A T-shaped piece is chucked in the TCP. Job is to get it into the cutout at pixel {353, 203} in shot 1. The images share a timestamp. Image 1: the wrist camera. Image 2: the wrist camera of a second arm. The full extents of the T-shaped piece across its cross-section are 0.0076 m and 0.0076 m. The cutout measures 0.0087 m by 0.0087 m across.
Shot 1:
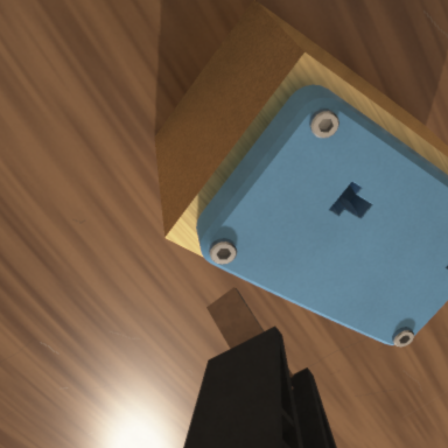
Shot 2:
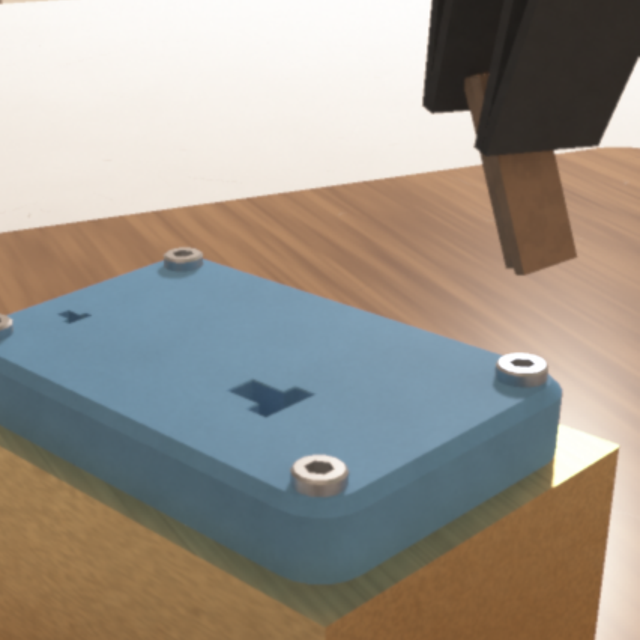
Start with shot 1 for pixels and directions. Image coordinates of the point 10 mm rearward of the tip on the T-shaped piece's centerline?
(248, 336)
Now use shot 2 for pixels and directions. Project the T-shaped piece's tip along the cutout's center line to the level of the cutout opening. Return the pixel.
(525, 357)
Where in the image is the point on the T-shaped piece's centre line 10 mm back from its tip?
(516, 188)
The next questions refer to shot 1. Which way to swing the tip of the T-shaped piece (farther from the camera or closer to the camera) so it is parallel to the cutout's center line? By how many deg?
15.0° farther
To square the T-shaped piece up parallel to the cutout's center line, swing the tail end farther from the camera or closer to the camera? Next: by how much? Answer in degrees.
15.0° closer
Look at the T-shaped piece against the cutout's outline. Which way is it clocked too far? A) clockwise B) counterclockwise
A
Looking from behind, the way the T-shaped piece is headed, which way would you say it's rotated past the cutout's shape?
Clockwise.
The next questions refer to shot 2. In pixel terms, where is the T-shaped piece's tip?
(533, 265)
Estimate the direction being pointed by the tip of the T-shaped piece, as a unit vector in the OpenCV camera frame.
[0.28, 0.94, 0.20]
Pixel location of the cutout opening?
(265, 394)
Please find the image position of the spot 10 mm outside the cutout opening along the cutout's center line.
(264, 321)
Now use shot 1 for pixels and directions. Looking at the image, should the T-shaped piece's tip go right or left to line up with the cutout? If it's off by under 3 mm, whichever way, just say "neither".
right
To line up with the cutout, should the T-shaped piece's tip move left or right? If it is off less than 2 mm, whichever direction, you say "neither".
right
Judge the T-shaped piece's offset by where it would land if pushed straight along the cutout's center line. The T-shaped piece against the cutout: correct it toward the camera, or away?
toward the camera
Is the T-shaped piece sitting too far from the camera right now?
Yes
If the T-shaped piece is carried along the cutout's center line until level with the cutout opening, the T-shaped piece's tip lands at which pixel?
(219, 270)
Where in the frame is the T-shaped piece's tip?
(228, 304)
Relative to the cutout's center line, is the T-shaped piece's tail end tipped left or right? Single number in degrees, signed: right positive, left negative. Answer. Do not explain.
11.2
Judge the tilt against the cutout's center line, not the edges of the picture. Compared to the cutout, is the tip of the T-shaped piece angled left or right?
Left.
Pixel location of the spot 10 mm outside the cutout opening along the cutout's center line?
(368, 226)
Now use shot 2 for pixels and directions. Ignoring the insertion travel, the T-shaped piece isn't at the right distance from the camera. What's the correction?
Bring it closer to the camera.
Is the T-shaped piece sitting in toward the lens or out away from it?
out
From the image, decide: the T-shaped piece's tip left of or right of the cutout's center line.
right
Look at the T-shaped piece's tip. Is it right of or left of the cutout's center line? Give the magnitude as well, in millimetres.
32 mm right
